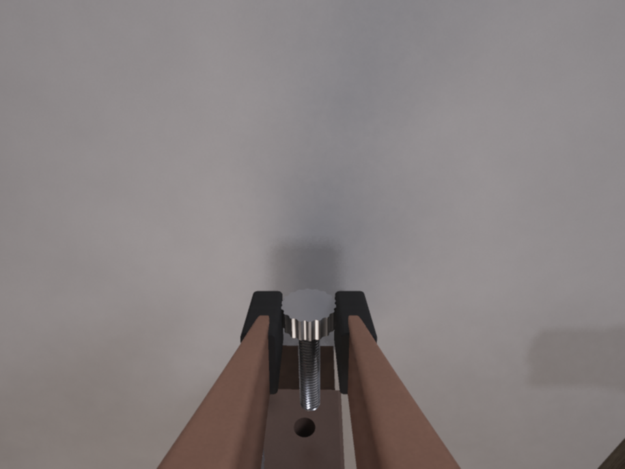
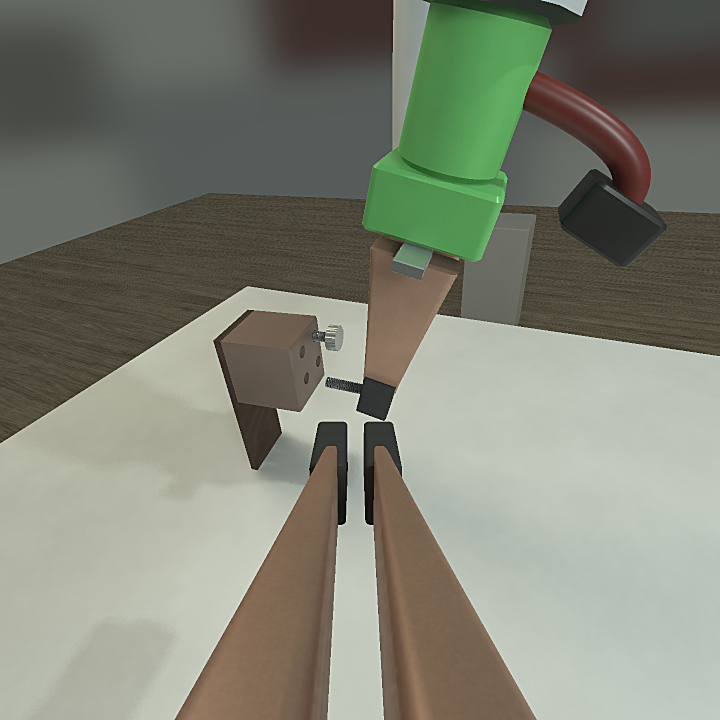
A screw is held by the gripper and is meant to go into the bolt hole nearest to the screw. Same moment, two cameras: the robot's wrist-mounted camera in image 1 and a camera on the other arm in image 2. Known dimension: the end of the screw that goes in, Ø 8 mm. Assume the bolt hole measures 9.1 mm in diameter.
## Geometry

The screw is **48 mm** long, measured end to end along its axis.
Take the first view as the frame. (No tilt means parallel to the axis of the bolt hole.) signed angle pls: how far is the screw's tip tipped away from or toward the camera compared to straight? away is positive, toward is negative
-5.3°

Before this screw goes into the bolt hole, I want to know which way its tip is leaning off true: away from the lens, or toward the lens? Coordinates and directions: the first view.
Toward the lens

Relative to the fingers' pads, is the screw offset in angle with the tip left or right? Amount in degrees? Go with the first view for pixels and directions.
right, 0.7°

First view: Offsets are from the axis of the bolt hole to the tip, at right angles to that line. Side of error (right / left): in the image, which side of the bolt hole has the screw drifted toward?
Right

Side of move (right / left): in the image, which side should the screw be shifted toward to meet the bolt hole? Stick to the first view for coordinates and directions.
Left

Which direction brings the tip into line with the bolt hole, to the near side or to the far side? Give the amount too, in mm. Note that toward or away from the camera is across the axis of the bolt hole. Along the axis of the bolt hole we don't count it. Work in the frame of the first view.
far side, 1.2 mm

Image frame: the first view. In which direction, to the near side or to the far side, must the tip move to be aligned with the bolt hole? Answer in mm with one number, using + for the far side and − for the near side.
1.2

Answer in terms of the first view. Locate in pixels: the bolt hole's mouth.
(304, 427)

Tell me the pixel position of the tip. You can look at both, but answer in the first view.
(310, 403)

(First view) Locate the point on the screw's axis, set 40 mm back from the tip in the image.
(308, 322)

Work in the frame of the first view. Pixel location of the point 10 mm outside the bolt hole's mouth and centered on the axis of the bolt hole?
(304, 412)

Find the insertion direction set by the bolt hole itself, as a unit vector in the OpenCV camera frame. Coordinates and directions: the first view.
[0.01, 0.85, 0.53]

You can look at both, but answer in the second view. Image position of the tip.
(326, 381)

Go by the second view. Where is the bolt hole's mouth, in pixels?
(306, 378)

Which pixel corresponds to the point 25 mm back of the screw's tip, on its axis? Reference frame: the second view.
(360, 388)

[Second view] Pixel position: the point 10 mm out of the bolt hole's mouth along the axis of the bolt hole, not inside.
(319, 379)

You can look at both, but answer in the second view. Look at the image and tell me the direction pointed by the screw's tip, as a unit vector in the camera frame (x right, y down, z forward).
[-0.95, -0.19, 0.23]

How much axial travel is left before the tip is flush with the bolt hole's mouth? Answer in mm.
17.1 mm

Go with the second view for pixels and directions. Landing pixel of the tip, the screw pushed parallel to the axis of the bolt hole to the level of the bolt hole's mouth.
(305, 378)

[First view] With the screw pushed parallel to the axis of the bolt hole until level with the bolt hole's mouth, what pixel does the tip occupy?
(310, 429)
